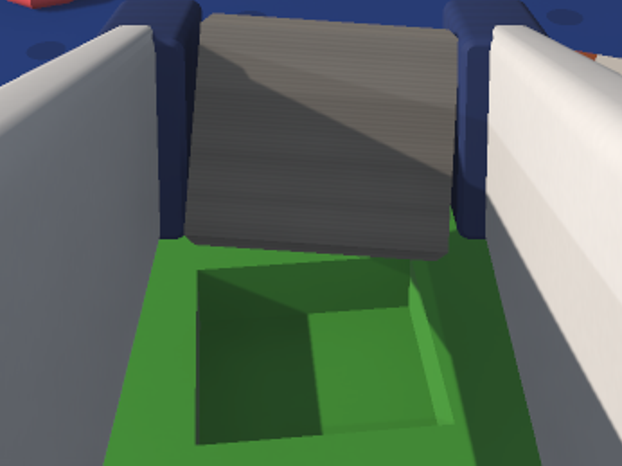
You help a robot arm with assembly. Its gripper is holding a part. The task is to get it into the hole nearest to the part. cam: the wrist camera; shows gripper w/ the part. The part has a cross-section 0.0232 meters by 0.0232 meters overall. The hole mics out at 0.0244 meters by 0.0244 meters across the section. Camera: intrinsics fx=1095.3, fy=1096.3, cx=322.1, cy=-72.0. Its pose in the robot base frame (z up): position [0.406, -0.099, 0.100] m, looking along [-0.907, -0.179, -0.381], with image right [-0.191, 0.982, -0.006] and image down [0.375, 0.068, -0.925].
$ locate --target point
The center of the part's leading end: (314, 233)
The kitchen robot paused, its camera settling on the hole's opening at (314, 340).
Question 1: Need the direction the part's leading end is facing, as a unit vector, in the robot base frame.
[0.49, 0.02, -0.87]
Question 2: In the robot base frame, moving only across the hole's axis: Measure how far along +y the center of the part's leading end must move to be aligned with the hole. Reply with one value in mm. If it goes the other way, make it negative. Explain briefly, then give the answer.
Move right ≈ -0.1 mm, along [-0.21, 0.98, 0.00]
Move farther from the camera ≈ 0.9 mm, along [-0.98, -0.21, 0.00]
y: -0.1 × 0.98 + 0.9 × -0.21 = -0.3 mm
Answer: -0.3
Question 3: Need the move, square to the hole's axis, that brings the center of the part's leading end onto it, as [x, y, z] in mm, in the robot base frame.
[-0.9, -0.3, 0.0]
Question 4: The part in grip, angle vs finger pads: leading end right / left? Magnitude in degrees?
Left, 4°
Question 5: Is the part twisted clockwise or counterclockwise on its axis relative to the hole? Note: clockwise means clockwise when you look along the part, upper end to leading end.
Clockwise
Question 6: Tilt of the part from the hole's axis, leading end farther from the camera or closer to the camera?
Closer
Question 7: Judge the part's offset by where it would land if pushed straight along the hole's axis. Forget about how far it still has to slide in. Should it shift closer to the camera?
No
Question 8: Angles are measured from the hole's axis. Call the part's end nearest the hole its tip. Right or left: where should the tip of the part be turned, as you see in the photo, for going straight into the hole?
right
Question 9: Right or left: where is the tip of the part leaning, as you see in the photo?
left
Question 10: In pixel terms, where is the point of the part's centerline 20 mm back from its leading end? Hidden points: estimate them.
(328, 28)
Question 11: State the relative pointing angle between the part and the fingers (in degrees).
107°
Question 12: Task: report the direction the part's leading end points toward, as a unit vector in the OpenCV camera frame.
[-0.07, 0.99, -0.11]
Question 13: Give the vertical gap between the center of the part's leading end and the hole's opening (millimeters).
14.3 mm
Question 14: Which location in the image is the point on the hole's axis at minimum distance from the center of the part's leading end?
(313, 227)
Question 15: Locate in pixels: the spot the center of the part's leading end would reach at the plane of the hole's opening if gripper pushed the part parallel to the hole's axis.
(315, 346)
